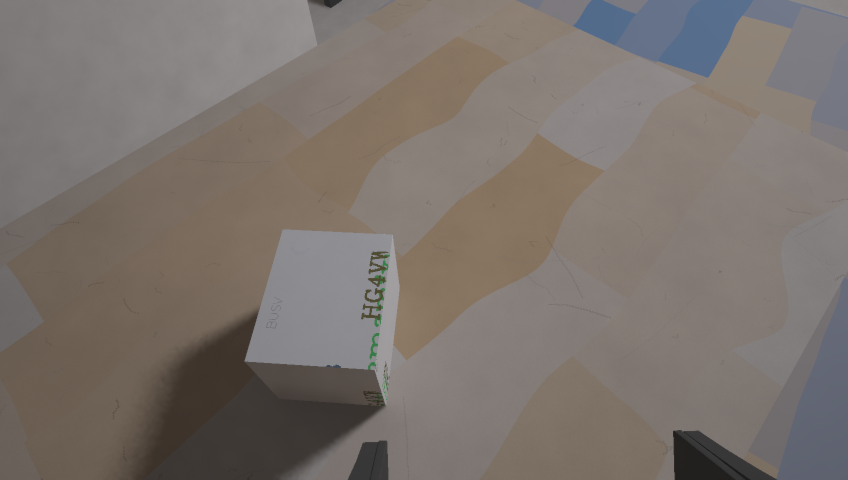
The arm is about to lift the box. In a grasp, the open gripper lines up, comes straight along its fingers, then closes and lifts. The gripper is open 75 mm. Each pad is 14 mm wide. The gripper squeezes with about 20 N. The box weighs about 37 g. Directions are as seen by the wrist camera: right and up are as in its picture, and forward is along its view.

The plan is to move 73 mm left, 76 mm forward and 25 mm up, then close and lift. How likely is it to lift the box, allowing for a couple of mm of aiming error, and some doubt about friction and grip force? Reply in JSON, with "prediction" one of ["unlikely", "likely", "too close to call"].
{"prediction": "likely"}

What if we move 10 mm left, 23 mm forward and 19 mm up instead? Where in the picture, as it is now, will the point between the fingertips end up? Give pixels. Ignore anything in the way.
(482, 367)
